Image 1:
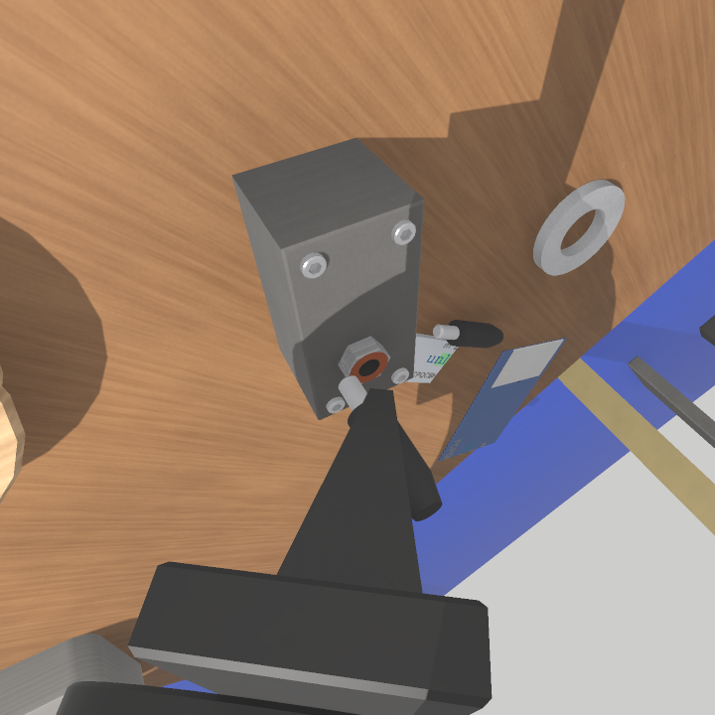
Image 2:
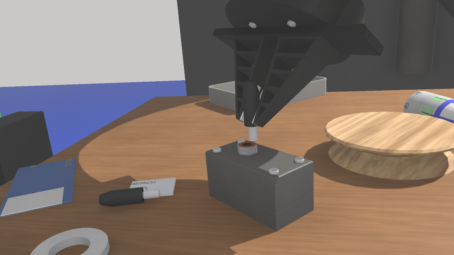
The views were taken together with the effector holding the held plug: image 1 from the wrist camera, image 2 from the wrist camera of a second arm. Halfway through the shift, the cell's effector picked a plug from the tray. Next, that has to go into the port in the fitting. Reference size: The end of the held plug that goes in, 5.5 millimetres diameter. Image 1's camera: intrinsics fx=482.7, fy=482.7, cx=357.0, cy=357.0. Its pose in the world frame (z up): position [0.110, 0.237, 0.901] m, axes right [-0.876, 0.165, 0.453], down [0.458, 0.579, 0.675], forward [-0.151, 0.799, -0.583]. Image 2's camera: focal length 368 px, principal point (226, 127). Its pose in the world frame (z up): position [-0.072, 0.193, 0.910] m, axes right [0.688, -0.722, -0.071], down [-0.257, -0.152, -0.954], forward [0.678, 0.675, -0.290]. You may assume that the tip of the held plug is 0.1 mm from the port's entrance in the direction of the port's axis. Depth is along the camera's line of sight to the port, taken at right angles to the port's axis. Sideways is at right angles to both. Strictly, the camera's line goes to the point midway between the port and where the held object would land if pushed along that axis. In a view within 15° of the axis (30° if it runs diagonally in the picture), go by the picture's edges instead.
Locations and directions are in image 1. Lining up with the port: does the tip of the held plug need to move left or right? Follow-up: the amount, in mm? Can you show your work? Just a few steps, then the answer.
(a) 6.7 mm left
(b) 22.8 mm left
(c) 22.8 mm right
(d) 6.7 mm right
Leading end at (346, 381), port at (369, 367)
Gap along the axis ≈ 0.1 mm
Pushed straight in, it lands at (346, 380)
Its miss has a component of 26.2 px left
Scale that way ≈ 3.93 px/mm
Offset = 26.2 / 3.93 = 6.7 mm
=> d
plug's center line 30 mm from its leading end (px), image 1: (407, 478)
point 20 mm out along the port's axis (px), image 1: (409, 427)
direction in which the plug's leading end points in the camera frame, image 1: [-0.45, -0.67, 0.58]
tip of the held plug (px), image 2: (253, 141)
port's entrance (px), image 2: (247, 144)
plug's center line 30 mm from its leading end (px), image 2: (250, 95)
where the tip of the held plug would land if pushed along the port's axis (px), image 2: (253, 141)
